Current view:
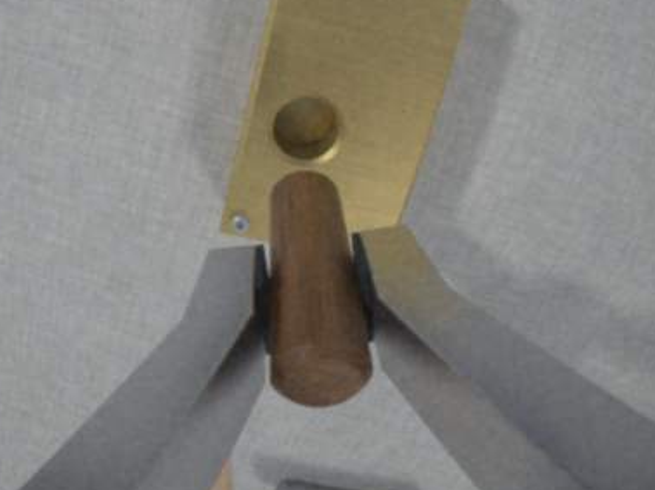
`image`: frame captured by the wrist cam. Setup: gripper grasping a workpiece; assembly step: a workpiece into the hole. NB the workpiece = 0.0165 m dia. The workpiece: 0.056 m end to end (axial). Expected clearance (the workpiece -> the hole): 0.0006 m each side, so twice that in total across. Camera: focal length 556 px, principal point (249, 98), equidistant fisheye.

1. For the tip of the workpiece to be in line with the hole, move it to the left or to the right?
Right
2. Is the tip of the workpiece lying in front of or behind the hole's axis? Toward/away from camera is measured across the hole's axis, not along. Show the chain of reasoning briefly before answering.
Leading end at (304, 196), hole at (306, 131)
Gap along the axis ≈ 19.7 mm
Pushed straight in, it lands at (300, 164)
Its miss has a component of 32.5 px away from the viewer
Scale that way ≈ 3.51 px/mm
Offset = 32.5 / 3.51 = 9.3 mm
So: Behind
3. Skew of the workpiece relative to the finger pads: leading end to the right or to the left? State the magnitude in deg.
1° right
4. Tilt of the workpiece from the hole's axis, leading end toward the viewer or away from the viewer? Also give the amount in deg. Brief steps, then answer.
If it were straight, the workpiece would be seen about 26° from end-on
It's seen about 33° from end-on
Its back end leans 33 - 26 = 7° away from the viewer, so its leading end points toward the viewer
So: 7° toward
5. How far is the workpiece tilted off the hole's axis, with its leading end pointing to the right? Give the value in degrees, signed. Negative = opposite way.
0
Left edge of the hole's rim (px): (272, 135)
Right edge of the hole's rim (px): (339, 126)
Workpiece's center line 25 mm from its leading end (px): (311, 263)
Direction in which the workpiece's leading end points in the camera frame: [0.03, -0.39, 0.92]
